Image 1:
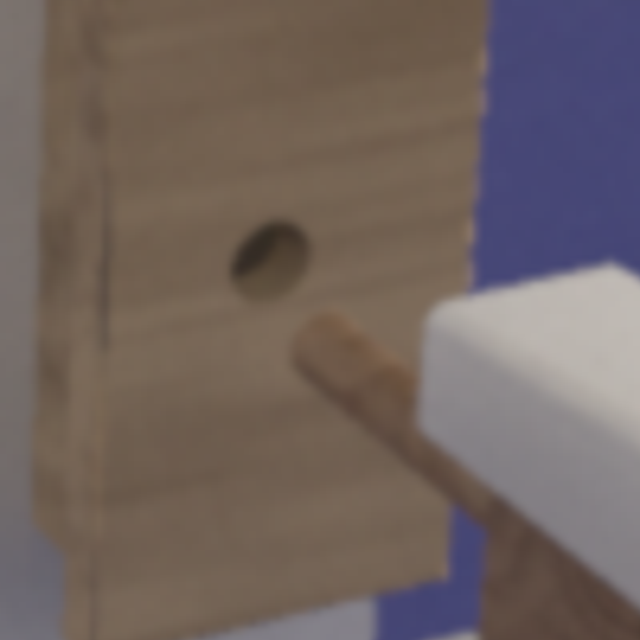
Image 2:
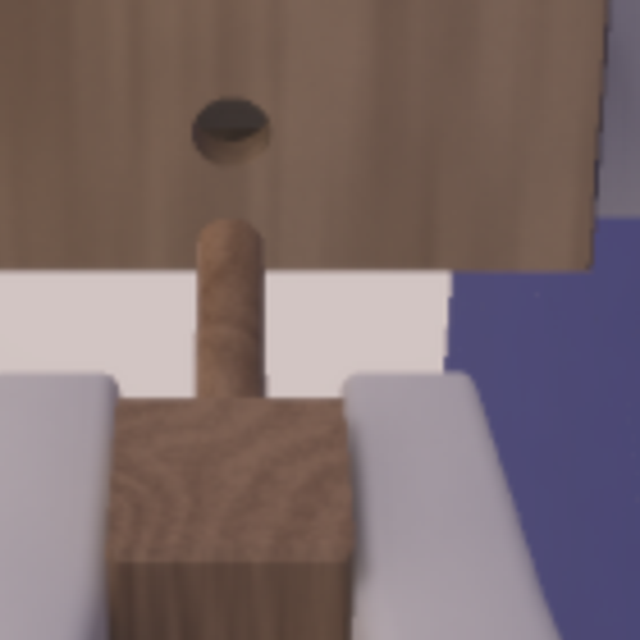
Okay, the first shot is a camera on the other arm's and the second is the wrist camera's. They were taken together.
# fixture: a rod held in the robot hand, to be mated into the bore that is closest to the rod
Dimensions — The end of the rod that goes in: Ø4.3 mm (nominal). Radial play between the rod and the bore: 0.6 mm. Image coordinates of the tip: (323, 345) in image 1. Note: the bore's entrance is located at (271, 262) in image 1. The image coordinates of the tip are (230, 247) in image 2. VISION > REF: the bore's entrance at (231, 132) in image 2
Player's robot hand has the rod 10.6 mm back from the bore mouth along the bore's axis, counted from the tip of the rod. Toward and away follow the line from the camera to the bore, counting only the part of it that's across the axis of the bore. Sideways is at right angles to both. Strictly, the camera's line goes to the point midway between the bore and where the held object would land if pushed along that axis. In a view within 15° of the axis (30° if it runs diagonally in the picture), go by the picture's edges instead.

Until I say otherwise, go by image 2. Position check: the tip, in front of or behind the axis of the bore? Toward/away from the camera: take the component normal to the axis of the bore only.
behind
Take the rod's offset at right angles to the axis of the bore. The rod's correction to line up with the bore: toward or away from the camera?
Toward
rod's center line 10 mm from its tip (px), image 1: (415, 421)
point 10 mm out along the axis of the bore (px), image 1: (358, 333)
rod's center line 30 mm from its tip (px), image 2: (230, 527)
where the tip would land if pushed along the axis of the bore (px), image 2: (230, 167)
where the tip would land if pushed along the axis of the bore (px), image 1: (231, 269)
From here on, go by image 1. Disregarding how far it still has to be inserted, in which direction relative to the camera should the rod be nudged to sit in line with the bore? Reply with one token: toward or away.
away
